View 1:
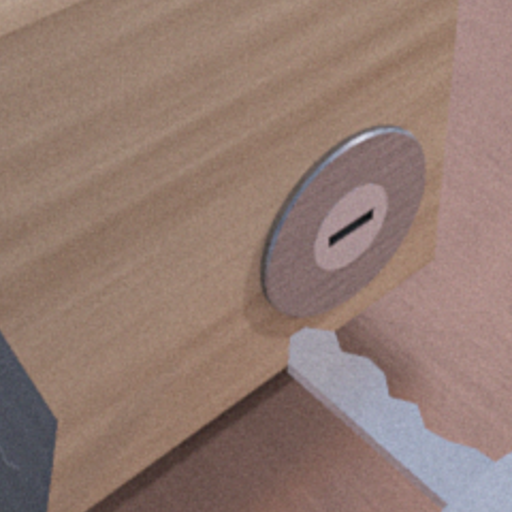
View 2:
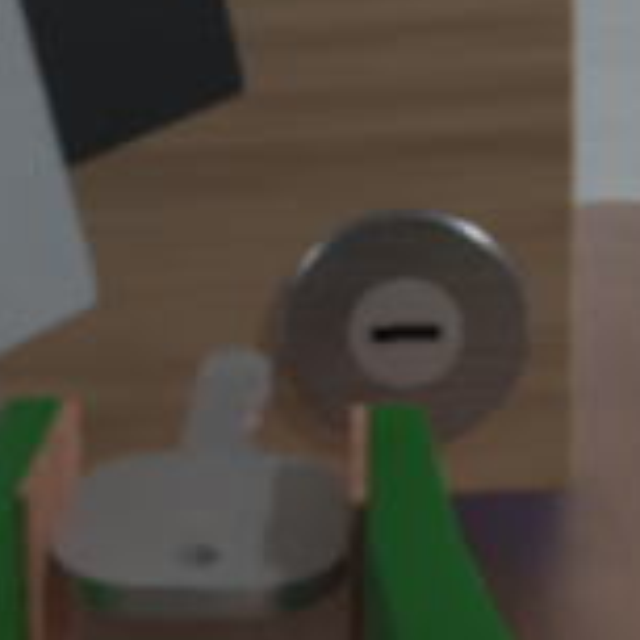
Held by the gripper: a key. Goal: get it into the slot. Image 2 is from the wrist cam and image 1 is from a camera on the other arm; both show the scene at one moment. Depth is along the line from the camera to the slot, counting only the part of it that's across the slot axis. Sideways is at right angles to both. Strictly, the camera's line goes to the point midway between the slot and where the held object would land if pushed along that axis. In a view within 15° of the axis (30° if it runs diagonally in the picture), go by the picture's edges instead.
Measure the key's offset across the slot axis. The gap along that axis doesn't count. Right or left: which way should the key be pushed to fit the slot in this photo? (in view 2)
It should be pushed to the right.
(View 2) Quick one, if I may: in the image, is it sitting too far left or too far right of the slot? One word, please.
left
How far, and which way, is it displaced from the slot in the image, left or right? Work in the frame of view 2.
20.0 mm left
